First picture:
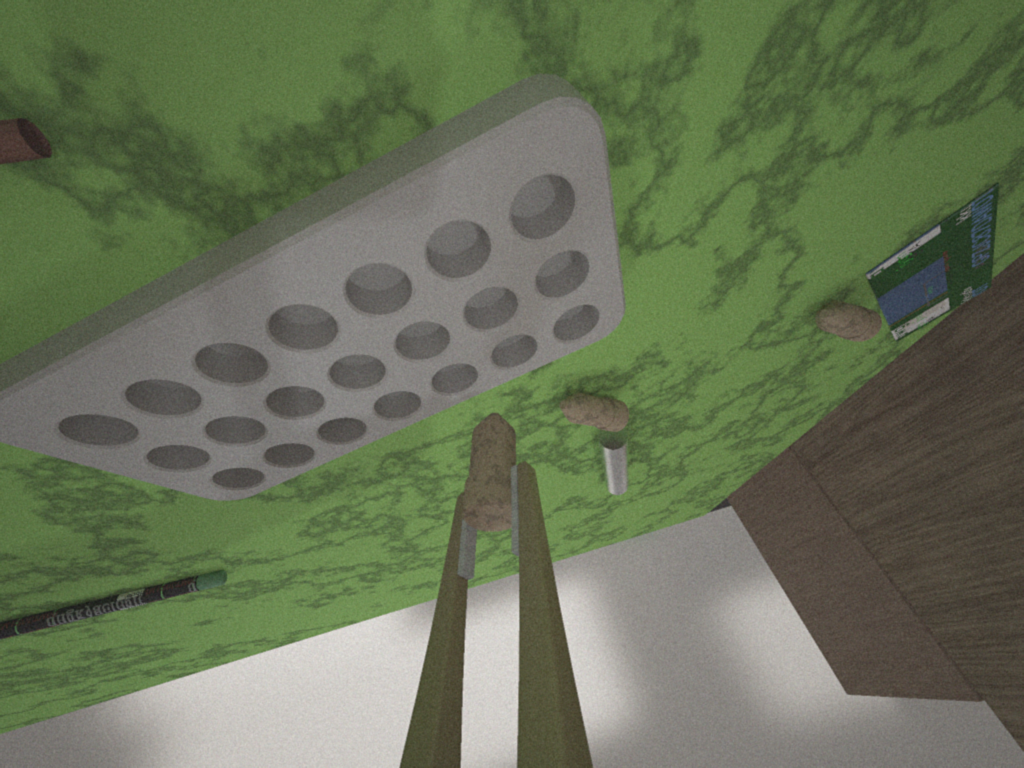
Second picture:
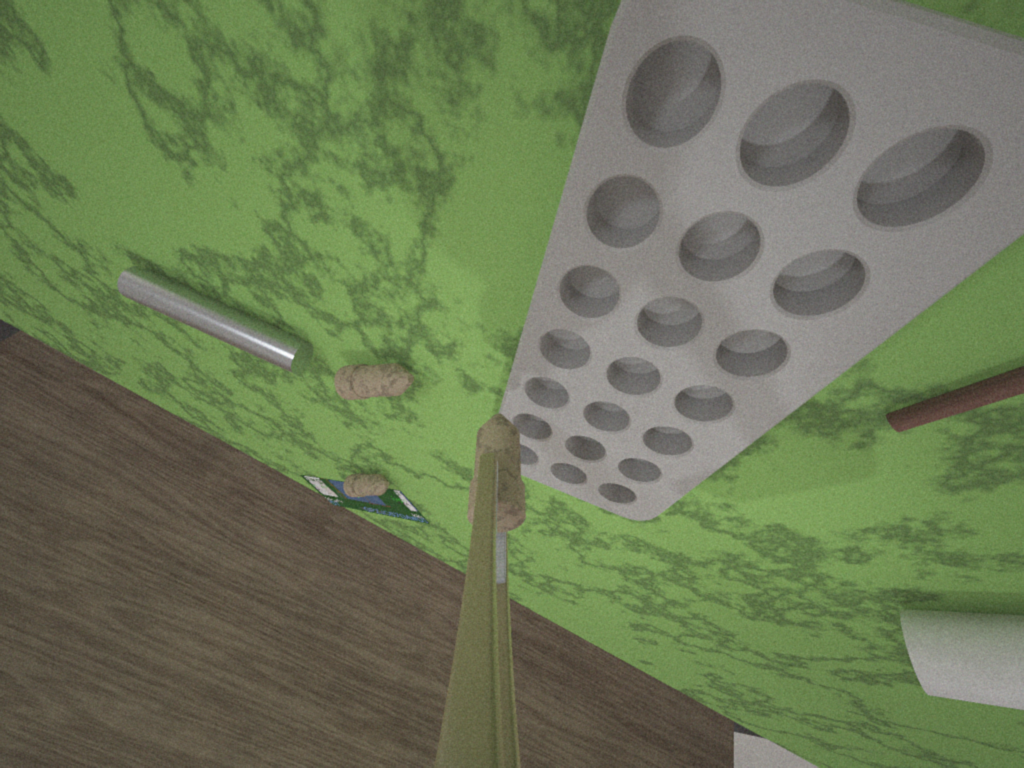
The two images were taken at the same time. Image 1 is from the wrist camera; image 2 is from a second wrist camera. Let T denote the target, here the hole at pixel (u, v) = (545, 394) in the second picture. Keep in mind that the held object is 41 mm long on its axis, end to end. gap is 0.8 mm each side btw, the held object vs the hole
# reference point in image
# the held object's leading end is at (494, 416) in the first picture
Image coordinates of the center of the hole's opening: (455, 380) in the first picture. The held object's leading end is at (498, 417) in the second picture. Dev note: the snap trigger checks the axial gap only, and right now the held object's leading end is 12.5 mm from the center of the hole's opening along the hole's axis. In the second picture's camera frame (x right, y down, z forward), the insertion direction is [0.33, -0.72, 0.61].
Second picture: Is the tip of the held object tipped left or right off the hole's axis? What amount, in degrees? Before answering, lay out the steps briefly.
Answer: Tip at (498, 417)
10 mm back along its center line: (498, 437)
If it were straight, that would be at (488, 438)
The difference has a component of 8.4 px right
At about 2.86 px/mm, that's 8.4 / 2.86 = 2.9 mm
Its back end leans asin(2.9 / 10) = 17° that way, so its tip points left
Answer: 17° left

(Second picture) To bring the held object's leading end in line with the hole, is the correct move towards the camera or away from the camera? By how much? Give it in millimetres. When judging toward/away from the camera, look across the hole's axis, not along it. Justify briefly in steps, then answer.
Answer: The second picture: tip at (498, 417), hole at (545, 394)
The first picture: tip at (494, 416), hole at (455, 380)
Let g be the gap along the axis, d the offset away from the second picture's camera, and s the offset to the right in the second picture
s ≈ -12.6 mm
In the second picture it looks 13.9 mm out along the axis: 0.77 g + 0.64 d + 0.03 s = 13.9
In the first picture it looks 10.3 mm across the axis (right is positive): 0.97 d - 0.25 s = 10.3
Solving: g = 12.4 mm, d = 7.4 mm
Answer: 7.4 mm towards

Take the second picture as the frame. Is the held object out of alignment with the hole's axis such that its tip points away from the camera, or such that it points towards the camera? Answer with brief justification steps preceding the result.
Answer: Tip at (498, 417)
10 mm back along its center line: (498, 437)
If it were straight, that would be at (488, 438)
The difference has a component of 2.9 px towards the camera
At about 1.51 px/mm, that's 2.9 / 1.51 = 1.9 mm
Its back end leans asin(1.9 / 10) = 11° that way, so its tip points away from the camera
Answer: away

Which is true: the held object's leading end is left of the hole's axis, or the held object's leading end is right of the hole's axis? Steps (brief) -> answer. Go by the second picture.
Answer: Tip at (498, 417), hole at (545, 394)
Gap along the axis ≈ 12.5 mm
Pushed straight in, it lands at (510, 393)
Its miss has a component of 33.4 px left
Scale that way ≈ 2.66 px/mm
Offset = 33.4 / 2.66 = 12.6 mm
Answer: left

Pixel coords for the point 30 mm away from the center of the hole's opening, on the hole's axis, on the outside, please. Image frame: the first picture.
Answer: (475, 453)

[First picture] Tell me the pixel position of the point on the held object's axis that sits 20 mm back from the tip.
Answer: (493, 459)

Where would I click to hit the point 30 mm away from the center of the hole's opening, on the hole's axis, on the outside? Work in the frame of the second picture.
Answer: (520, 460)

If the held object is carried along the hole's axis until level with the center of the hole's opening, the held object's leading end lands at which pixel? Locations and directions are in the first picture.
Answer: (486, 389)

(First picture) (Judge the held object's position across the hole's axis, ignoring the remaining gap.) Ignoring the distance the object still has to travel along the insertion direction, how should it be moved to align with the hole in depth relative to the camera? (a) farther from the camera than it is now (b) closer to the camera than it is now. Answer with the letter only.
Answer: b
